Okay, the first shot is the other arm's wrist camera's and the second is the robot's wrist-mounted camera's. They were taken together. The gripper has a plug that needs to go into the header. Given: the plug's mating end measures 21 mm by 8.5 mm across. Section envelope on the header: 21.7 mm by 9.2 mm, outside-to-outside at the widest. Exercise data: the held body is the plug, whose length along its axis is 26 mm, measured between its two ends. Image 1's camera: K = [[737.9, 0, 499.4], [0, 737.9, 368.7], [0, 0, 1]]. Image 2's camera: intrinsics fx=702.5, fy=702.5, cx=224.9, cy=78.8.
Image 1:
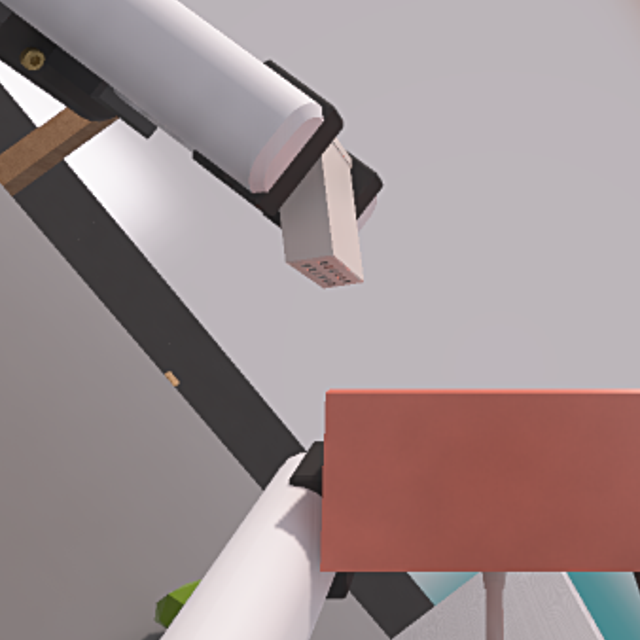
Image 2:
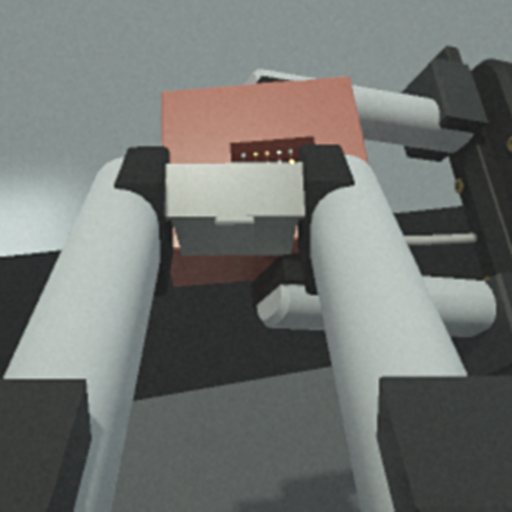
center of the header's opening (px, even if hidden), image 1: [494, 402]
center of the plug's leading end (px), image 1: [327, 274]
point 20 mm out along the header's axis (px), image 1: [494, 285]
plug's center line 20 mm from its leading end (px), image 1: [315, 171]
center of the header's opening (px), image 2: [273, 154]
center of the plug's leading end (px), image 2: [236, 233]
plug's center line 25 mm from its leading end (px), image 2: [234, 192]
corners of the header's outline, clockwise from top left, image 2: [229, 142], [313, 135], [319, 167], [232, 174]
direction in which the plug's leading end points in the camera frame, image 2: [0.02, 0.47, 0.88]
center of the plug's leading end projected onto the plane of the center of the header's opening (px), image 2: [239, 279]
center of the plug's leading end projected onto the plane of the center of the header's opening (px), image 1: [323, 406]
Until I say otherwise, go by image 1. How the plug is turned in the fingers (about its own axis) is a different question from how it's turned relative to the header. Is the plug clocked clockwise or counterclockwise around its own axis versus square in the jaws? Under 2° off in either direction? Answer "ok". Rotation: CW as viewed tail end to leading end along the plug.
ok
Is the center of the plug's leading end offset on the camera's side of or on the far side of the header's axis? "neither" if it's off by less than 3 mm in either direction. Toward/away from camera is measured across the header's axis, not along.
far side
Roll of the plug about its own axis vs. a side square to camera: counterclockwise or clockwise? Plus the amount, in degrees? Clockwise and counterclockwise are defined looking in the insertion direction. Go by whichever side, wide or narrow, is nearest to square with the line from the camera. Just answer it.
clockwise, 15°
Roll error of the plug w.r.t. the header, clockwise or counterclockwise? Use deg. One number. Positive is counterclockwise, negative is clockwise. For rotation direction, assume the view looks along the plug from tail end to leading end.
-4
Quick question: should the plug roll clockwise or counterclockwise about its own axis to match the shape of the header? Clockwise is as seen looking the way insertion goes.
counterclockwise
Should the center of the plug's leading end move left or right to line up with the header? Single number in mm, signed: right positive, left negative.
+29.5
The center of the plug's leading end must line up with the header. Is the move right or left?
right
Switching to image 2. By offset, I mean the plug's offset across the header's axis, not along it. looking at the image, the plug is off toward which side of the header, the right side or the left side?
the left side
